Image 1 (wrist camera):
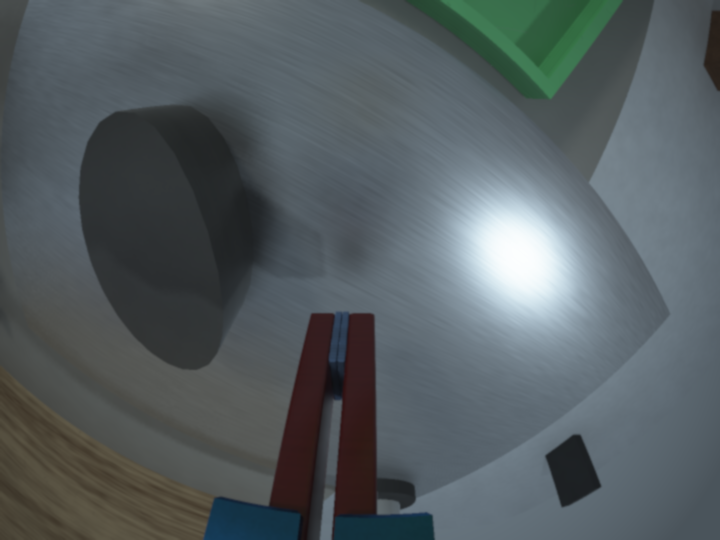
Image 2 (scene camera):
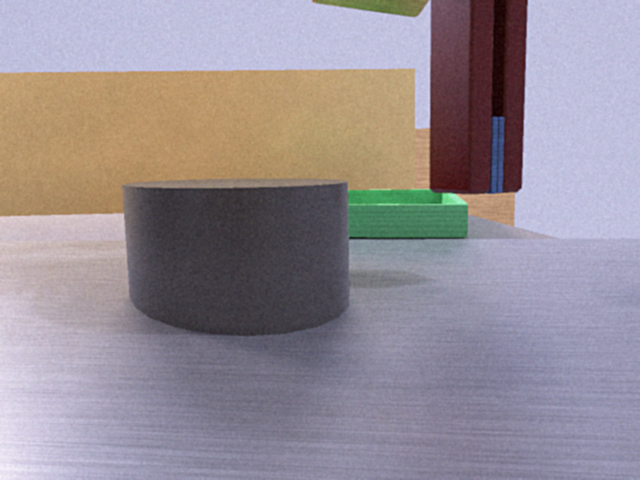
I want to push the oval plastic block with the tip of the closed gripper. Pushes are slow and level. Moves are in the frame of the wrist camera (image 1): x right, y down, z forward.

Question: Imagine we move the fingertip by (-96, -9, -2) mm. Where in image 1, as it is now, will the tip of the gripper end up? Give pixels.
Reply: (142, 304)

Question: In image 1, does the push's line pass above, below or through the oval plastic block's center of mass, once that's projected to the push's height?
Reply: Below it

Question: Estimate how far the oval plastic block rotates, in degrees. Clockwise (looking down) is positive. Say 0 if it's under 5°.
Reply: 42

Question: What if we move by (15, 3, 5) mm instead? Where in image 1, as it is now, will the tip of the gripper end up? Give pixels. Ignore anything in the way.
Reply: (381, 336)

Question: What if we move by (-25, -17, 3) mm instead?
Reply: (282, 288)

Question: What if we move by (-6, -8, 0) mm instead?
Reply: (328, 312)

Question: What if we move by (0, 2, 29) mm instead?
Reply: (348, 324)

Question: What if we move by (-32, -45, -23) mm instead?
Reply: (245, 209)

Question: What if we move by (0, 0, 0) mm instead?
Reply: (343, 332)
